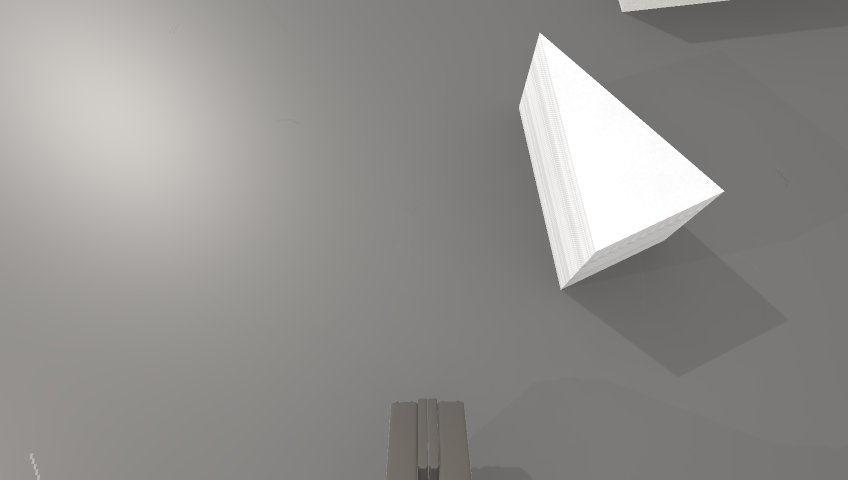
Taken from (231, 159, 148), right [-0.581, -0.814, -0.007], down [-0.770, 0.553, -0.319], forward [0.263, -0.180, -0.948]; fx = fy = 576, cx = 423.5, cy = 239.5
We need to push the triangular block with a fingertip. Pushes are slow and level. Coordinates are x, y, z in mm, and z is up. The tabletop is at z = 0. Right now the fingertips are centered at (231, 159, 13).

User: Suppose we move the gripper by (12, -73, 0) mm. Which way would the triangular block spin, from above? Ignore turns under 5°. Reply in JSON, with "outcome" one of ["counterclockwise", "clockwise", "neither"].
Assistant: {"outcome": "counterclockwise"}
